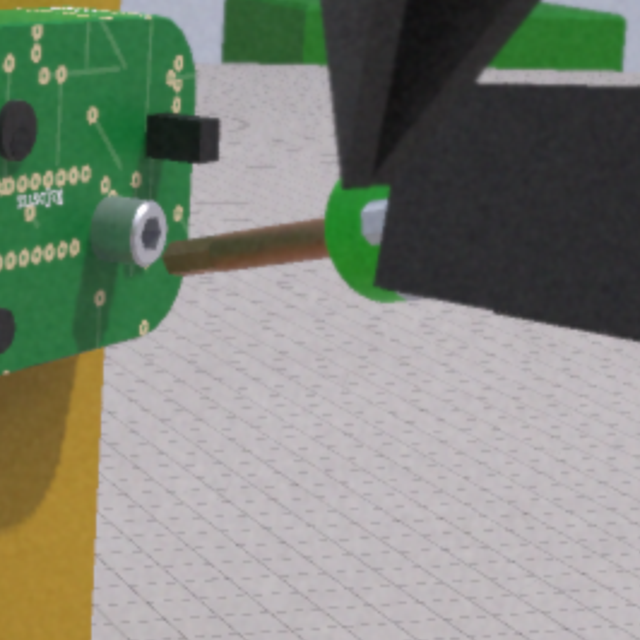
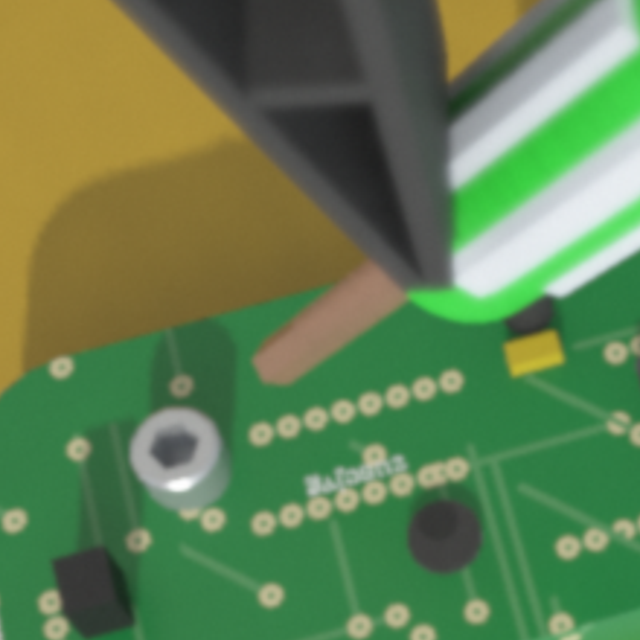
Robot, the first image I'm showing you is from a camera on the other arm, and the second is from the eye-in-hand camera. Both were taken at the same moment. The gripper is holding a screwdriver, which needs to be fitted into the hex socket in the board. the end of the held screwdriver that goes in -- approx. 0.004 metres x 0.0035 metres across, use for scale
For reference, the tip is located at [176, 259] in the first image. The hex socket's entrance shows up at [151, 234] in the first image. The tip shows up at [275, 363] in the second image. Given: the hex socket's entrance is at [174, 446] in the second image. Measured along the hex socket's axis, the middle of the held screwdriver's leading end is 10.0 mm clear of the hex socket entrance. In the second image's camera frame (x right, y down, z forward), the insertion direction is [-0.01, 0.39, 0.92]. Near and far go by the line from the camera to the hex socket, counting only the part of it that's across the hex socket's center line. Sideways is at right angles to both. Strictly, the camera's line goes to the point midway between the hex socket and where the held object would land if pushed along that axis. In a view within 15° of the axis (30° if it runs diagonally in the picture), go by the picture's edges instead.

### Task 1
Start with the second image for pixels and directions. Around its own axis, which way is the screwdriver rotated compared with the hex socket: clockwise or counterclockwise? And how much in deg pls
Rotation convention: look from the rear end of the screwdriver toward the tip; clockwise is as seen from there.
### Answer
Clockwise, 12.8°
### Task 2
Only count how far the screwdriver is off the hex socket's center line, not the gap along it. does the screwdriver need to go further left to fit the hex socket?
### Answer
yes
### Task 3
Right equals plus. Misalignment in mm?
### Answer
10.5 mm
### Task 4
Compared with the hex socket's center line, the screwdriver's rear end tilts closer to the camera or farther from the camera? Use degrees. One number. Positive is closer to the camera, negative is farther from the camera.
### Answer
21.2
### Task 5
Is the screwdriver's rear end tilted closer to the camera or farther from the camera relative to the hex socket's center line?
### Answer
Closer
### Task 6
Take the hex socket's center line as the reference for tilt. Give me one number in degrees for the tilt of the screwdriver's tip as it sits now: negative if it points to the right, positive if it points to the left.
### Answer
+22.4°
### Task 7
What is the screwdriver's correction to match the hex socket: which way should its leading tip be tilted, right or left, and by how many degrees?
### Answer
Right, 22.4 degrees
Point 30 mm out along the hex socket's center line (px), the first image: [386, 270]
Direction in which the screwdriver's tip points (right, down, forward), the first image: [-0.52, 0.05, 0.85]
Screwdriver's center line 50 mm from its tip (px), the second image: [537, 168]
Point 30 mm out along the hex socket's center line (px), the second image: [84, 296]
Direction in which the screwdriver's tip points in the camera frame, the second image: [-0.50, 0.24, 0.83]
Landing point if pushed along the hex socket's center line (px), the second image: [295, 409]
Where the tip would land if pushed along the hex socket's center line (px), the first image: [99, 247]
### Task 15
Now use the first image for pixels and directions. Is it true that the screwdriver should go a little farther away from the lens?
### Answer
Yes
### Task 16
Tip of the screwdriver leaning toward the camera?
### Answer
No
